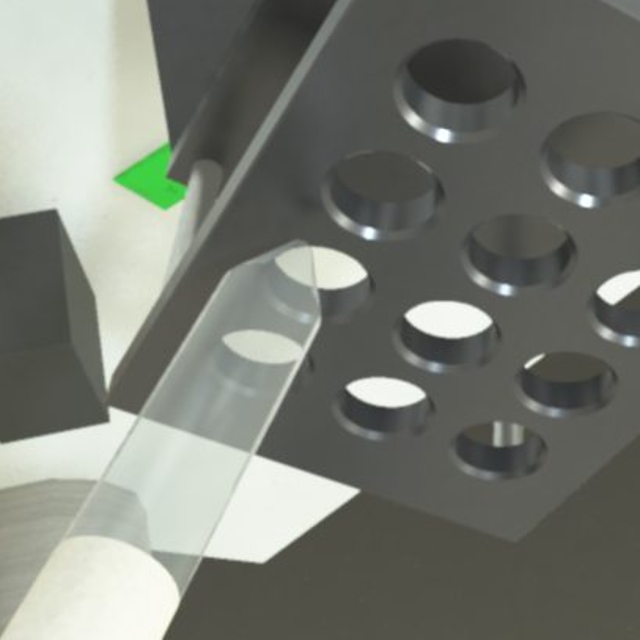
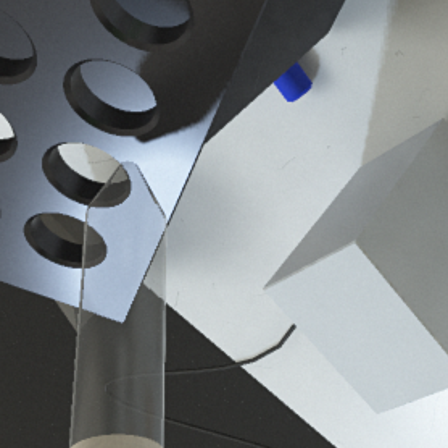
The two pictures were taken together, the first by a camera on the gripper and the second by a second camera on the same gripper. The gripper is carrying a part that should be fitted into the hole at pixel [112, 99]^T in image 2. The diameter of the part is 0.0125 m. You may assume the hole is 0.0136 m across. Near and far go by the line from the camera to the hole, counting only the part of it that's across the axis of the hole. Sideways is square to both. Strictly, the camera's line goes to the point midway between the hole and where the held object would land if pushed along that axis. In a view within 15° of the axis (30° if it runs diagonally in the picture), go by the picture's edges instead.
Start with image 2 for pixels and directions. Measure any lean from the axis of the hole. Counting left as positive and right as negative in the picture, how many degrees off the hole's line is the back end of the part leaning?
-14°
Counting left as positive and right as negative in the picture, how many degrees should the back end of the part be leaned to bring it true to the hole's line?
14°
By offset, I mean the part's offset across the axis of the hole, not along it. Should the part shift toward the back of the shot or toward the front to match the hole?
Toward the front
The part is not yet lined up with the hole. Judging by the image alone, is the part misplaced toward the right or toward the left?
Toward the right
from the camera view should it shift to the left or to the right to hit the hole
to the left
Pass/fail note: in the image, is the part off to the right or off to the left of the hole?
Off to the right
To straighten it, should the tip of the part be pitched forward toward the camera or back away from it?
The tip should be pitched back away from the camera.
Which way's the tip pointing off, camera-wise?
Toward the camera.
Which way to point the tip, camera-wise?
Away from the camera.
